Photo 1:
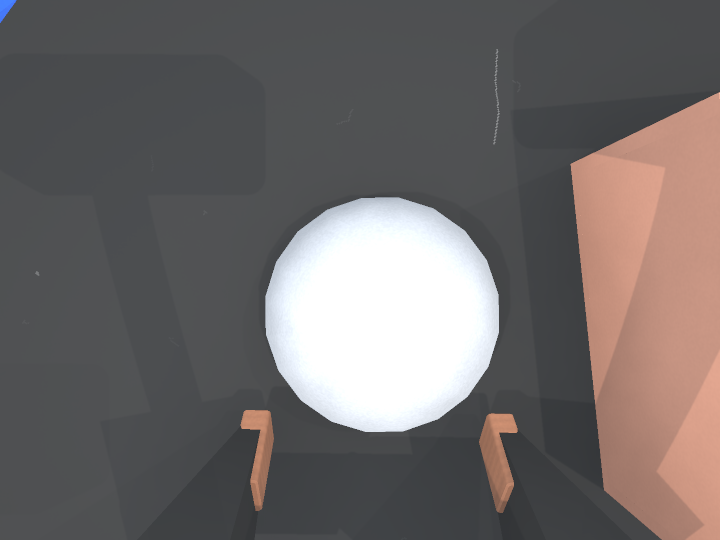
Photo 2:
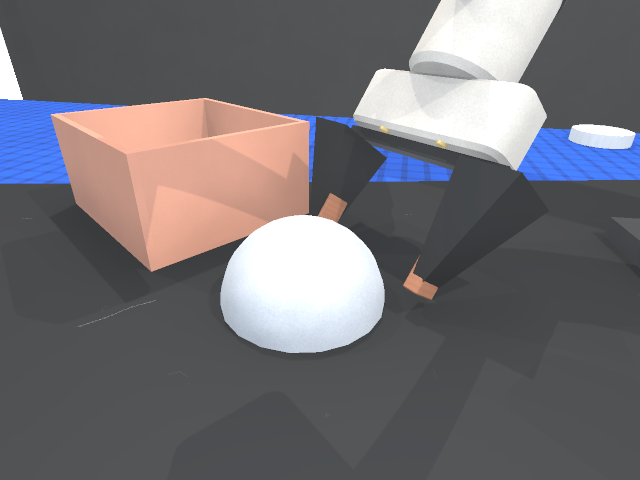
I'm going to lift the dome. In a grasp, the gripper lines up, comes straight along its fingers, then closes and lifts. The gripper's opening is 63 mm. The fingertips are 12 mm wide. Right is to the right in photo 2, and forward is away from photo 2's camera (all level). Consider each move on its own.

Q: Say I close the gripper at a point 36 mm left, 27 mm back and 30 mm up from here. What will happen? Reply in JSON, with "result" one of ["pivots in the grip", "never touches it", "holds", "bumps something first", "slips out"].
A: {"result": "slips out"}

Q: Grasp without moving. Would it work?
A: No.

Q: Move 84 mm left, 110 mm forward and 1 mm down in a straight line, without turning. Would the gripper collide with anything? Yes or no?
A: Yes
